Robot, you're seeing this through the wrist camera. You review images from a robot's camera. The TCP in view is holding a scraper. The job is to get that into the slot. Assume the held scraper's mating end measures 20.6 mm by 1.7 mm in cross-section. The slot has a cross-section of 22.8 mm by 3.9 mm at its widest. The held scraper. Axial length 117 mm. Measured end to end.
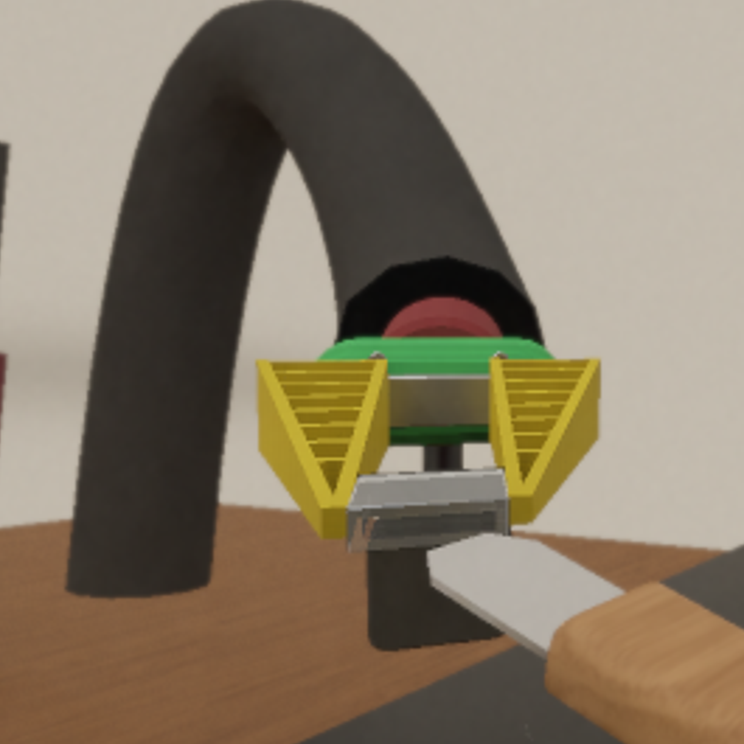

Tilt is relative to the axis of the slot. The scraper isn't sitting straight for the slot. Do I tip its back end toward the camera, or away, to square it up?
Toward

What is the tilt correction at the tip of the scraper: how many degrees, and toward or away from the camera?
12° away from the camera

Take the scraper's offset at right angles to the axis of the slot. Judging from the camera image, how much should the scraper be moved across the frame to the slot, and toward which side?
5 mm toward the left

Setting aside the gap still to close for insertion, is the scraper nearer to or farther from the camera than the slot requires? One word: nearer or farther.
nearer

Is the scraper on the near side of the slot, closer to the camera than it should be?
Yes

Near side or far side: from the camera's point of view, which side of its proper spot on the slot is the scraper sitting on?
Near side

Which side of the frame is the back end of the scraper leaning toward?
Right
